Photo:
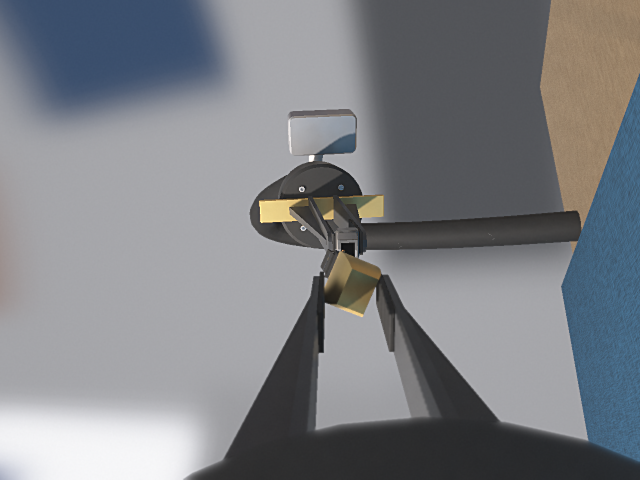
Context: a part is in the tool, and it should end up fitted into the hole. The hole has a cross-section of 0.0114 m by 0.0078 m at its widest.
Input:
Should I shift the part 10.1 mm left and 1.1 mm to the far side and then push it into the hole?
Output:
Not yet. That move goes the wrong way. Swing the part's rear end 9° left and 6° to the far side, pivoting on its tip. Turn it 25° counterclockwise, as seen from its rear end. Shift the part 10.1 mm right and 1.1 mm to the far side. Then slide it straight in.
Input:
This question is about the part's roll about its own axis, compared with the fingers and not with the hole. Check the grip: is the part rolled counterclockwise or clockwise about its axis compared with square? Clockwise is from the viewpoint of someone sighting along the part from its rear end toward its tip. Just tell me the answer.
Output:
Clockwise
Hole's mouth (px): [348, 252]
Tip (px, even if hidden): [329, 259]
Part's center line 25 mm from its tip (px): [337, 268]
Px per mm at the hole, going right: 1.8
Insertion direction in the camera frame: [0.02, -0.25, 0.97]
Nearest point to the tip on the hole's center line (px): [349, 260]
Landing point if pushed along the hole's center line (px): [329, 252]
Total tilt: 11°
